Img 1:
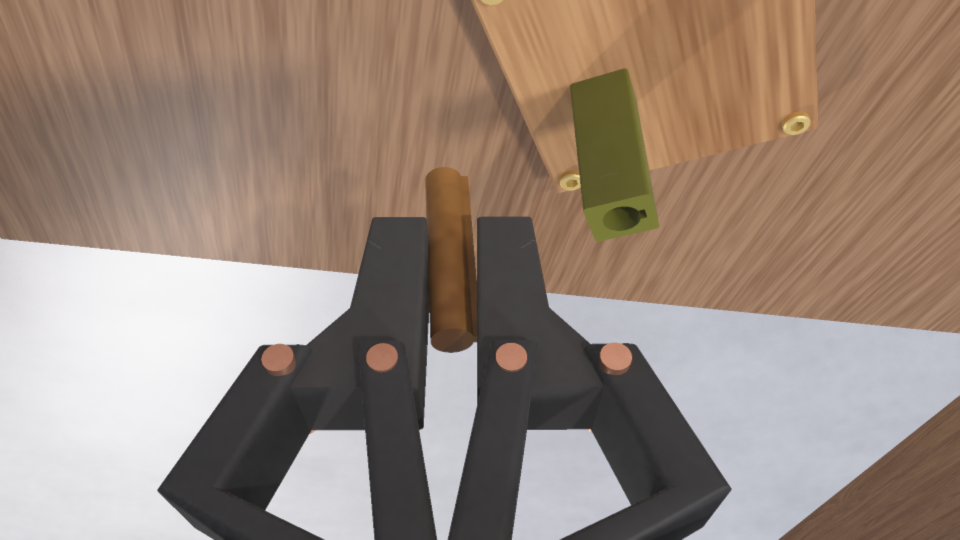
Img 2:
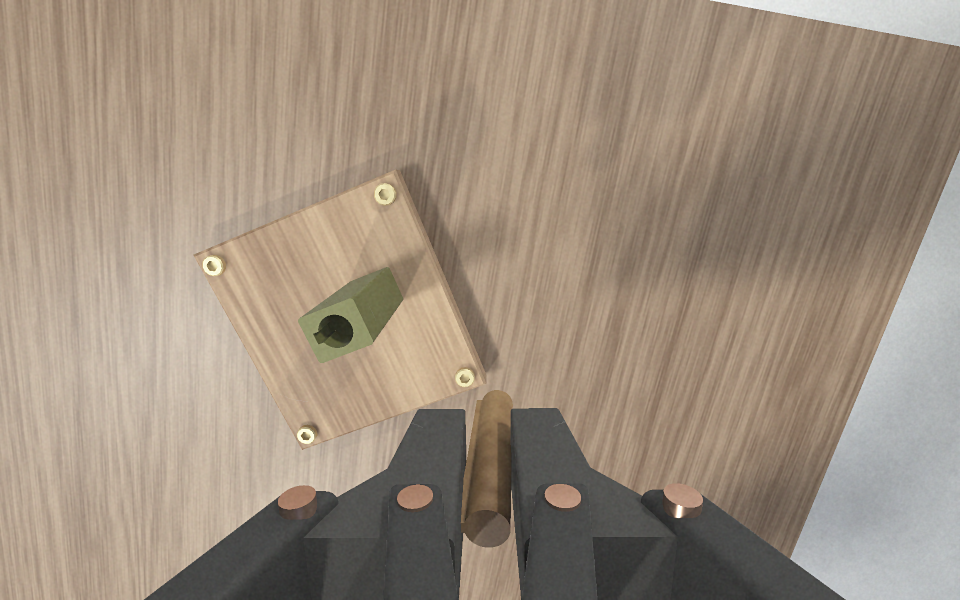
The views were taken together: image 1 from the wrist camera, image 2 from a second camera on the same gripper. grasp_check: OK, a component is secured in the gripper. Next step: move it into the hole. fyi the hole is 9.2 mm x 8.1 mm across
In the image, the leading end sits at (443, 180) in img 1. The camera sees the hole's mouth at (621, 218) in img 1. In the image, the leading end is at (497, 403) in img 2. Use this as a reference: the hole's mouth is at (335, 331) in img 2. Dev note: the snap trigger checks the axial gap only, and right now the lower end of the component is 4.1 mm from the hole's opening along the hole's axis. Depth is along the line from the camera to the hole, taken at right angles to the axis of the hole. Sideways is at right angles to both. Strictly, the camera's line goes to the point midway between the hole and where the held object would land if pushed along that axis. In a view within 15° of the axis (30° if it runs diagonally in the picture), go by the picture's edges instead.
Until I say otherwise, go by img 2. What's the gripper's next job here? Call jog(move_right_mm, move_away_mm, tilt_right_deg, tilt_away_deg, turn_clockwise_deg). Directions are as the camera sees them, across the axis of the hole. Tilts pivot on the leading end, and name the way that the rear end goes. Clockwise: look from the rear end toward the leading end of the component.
jog(-40.4, -1.6, 3, -4, -21)
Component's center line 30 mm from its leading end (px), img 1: (450, 308)
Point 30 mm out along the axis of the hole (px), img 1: (639, 341)
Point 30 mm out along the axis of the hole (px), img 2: (276, 389)
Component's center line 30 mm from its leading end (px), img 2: (489, 498)
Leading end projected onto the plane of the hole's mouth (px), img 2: (496, 395)
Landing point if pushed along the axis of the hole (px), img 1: (444, 165)
